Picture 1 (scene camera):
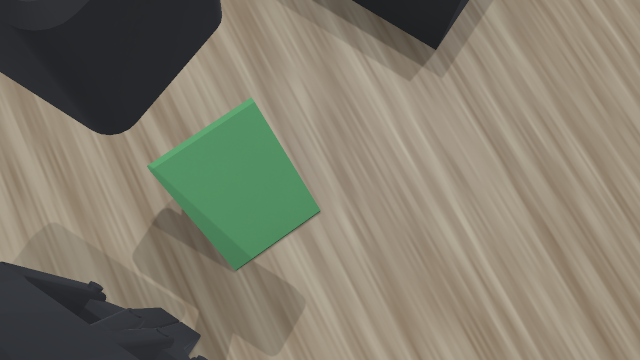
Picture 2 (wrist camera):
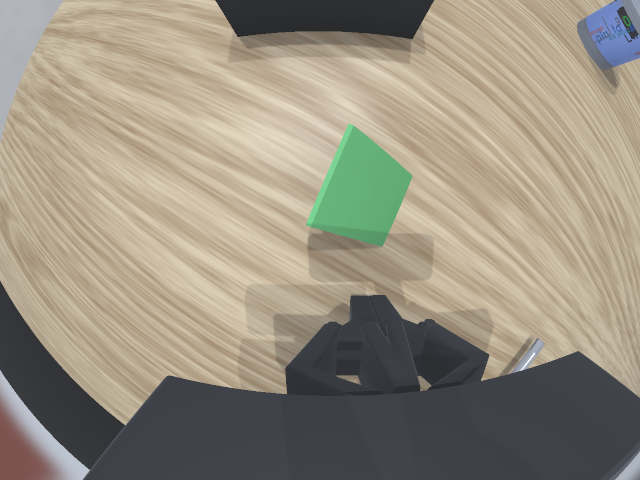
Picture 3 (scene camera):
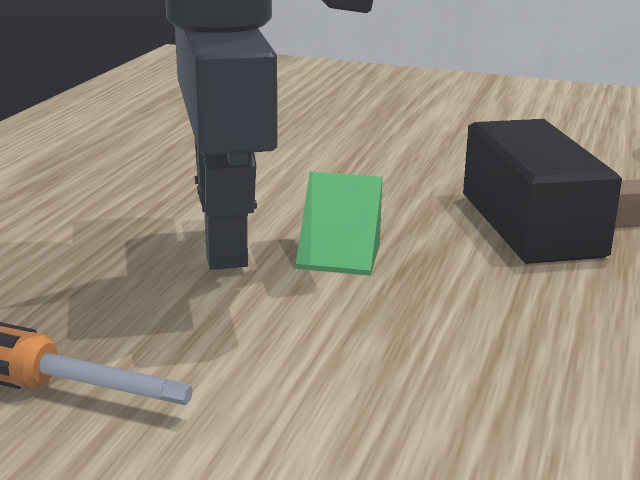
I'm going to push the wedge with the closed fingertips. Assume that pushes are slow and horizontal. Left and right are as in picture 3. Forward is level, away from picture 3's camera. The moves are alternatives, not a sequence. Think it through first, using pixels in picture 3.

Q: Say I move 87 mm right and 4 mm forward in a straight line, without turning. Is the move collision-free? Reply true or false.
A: Path of the gripper's tip: (226, 260) to (387, 258)
Height above the table: 5 mm to 5 mm
After 28 mm, a finger hits the wedge at (296, 256).
Answer: false

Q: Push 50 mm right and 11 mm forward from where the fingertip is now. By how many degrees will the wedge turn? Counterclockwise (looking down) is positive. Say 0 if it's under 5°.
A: Center of mass: (341, 228)
Path: (226, 260) to (319, 253)
Looking along the push, its line passes 10 mm right of the center of mass.
Pushing on the right turns it counterclockwise.
Answer: 23

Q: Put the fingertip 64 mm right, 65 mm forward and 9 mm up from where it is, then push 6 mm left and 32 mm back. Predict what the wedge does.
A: Center of mass: (341, 228)
Path: (343, 201) to (334, 222)
Looking along the push, its line passes 5 mm right of the center of mass.
Pushing on the right turns it counterclockwise.
Answer: It slides, and turns counterclockwise by about 20° (seen from above).
